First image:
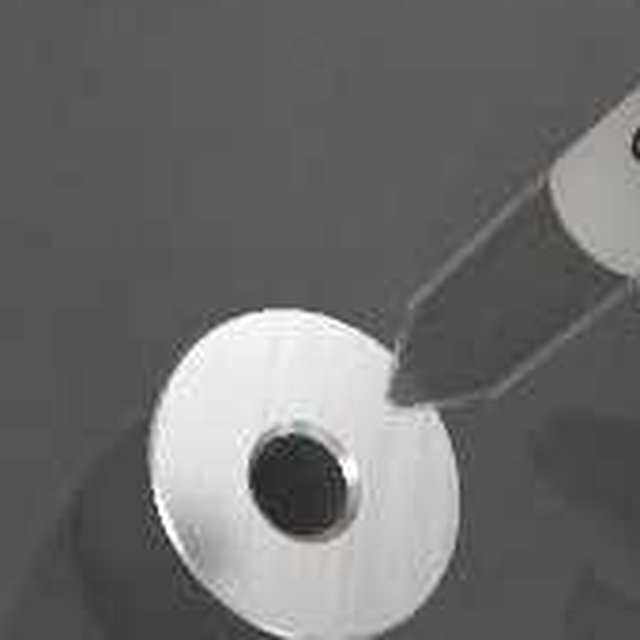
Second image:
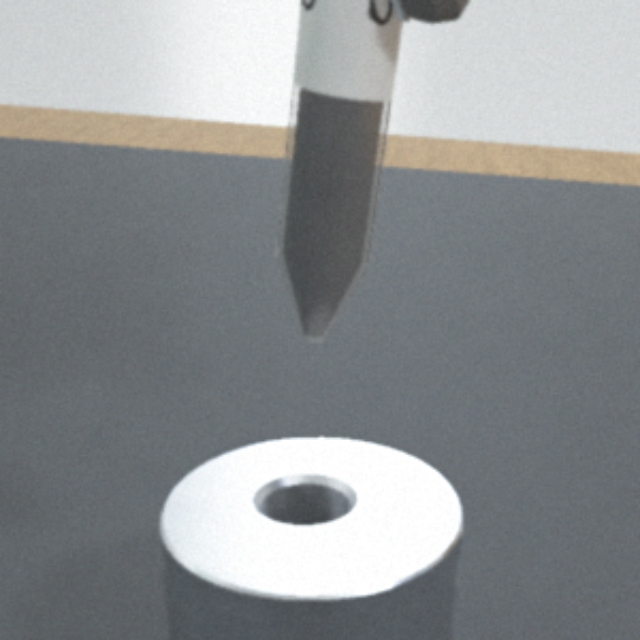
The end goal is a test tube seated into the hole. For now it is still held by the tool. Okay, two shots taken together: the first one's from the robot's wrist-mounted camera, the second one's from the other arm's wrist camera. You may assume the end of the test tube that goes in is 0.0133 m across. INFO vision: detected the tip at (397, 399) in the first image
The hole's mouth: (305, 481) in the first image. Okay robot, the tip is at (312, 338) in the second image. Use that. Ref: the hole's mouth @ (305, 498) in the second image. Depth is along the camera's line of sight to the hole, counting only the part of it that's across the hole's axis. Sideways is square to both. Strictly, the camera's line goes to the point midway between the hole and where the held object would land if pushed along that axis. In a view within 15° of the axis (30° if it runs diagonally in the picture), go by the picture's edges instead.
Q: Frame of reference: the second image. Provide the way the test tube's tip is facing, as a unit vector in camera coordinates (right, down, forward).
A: [-0.18, 0.90, 0.41]
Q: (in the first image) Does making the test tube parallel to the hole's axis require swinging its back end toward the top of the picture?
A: No
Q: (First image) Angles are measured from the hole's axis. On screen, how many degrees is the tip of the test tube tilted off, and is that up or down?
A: 5°, down
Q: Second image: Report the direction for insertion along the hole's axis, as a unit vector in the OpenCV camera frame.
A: [-0.07, 0.91, 0.40]
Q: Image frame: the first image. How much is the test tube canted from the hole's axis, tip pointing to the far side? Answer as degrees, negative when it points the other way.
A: -4
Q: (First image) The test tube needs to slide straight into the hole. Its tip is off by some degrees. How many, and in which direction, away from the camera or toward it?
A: 4 degrees, toward the camera.
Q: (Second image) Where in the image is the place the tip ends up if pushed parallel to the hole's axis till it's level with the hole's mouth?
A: (311, 492)
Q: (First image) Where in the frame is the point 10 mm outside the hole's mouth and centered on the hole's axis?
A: (342, 454)
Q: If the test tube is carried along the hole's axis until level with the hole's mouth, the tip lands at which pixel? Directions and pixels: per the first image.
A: (291, 476)
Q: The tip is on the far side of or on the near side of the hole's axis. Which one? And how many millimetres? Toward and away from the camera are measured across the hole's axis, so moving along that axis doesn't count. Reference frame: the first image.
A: Near side, 1.4 mm
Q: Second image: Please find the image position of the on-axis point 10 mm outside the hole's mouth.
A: (306, 441)
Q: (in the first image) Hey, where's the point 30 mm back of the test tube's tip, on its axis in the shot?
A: (565, 250)
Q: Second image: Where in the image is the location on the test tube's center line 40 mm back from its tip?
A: (346, 59)
